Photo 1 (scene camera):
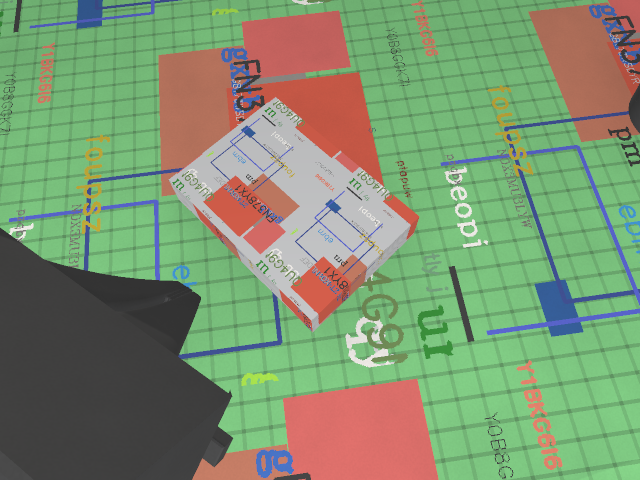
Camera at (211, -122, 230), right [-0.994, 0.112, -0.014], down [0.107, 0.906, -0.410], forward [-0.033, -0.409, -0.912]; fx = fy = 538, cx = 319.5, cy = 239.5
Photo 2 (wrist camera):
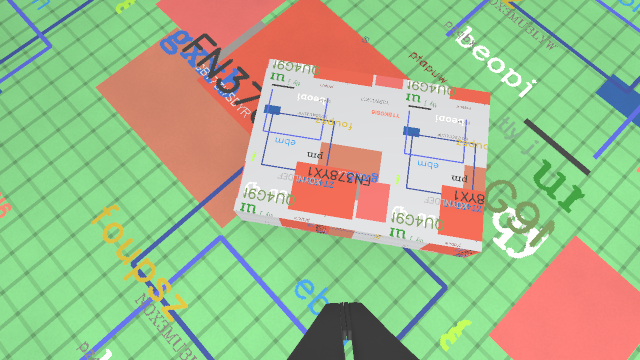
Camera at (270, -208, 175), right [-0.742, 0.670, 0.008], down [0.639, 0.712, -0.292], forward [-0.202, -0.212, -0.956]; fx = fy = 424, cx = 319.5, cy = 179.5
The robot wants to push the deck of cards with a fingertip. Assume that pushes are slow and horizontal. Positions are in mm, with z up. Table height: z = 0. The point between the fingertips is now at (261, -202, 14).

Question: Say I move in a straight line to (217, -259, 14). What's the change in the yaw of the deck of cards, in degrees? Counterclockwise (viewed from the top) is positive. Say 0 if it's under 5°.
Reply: -25
